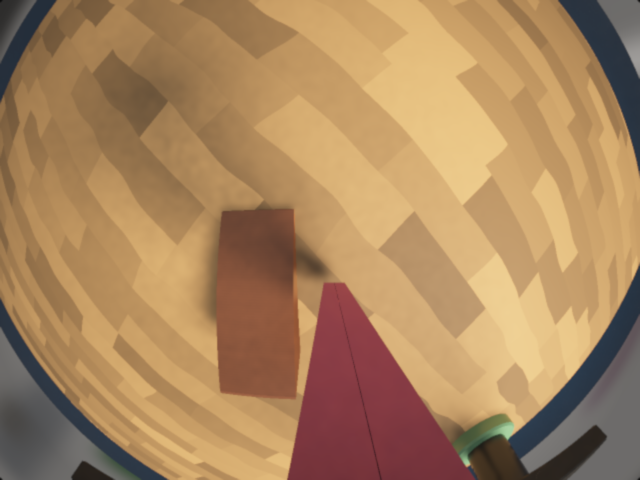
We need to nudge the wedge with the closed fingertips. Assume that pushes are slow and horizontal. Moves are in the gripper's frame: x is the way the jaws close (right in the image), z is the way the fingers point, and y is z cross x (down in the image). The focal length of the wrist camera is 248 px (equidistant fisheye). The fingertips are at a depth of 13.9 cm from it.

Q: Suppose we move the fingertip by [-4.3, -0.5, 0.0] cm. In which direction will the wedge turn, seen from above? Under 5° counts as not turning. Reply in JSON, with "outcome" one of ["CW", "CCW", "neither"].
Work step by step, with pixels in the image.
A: The push goes from [333, 288] to [258, 279].
In the image, it goes mostly left.
The center of mass is at [259, 319]. Projected to the push's height, it's at [261, 315].
The push's line passes above the center of mass.
Pushing left, above the center of mass, turns it counterclockwise.
Answer: {"outcome": "CCW"}
